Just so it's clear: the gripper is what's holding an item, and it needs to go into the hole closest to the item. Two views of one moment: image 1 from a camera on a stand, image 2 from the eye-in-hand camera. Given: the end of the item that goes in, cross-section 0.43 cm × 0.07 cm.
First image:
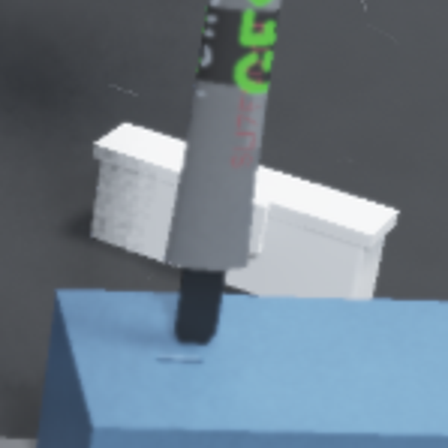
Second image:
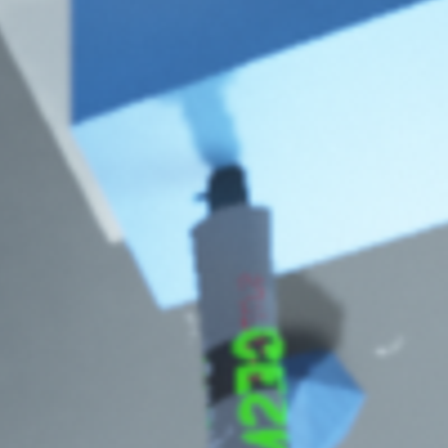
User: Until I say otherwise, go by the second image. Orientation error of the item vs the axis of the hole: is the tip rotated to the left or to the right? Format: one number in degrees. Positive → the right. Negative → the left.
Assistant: +1

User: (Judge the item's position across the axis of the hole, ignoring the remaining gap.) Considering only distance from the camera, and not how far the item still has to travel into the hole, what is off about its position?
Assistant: It is too close to the camera

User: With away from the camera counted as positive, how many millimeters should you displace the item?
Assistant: 3.1 mm

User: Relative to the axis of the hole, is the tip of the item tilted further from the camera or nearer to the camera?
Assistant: further

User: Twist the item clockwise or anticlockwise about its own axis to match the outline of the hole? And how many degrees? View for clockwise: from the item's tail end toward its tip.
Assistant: Hard to tell from this view: somewhere between 23 degrees clockwise and 8 degrees anticlockwise. A closer look or another angle would help.
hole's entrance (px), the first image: (179, 359)
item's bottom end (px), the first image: (193, 343)
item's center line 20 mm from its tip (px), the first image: (222, 152)
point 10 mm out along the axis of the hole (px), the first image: (193, 267)
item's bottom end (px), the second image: (225, 167)
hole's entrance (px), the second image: (216, 192)
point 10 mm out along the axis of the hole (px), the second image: (222, 259)
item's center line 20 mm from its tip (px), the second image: (236, 297)
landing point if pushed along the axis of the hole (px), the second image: (225, 166)
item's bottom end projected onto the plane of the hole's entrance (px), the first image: (193, 345)

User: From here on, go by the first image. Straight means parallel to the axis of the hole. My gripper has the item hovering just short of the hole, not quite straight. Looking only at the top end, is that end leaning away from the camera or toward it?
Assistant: Away from the camera.

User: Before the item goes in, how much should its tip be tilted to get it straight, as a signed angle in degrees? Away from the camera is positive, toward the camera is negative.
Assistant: +4°

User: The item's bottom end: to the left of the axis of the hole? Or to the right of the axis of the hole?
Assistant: right

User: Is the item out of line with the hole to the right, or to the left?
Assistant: right
